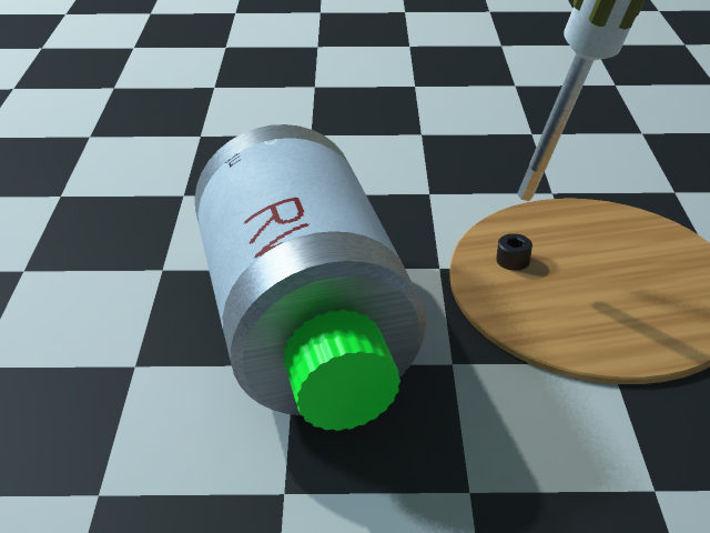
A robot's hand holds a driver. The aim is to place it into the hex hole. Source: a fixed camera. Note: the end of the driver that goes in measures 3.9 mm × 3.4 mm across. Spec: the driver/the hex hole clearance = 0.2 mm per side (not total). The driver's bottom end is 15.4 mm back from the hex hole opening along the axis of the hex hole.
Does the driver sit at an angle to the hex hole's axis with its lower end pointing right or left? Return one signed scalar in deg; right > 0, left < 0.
-11
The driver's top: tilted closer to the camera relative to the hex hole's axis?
Yes
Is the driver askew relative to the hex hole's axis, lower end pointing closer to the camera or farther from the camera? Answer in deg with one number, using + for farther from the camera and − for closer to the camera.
12
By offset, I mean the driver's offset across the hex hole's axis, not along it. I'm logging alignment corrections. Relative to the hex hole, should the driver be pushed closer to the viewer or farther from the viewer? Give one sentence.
It should be pushed farther from the viewer.
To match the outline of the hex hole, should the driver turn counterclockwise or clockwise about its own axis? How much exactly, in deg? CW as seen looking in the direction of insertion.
Hard to tell from this view: somewhere between 12 degrees counterclockwise and 42 degrees counterclockwise. A closer look or another angle would help.
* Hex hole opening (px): (515, 242)
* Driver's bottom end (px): (524, 196)
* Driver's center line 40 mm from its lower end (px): (582, 61)
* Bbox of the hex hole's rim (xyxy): [507, 237, 523, 246]
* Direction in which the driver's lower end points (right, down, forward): [-0.14, 0.61, 0.78]
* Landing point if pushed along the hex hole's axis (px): (517, 248)
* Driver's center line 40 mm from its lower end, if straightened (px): (546, 34)
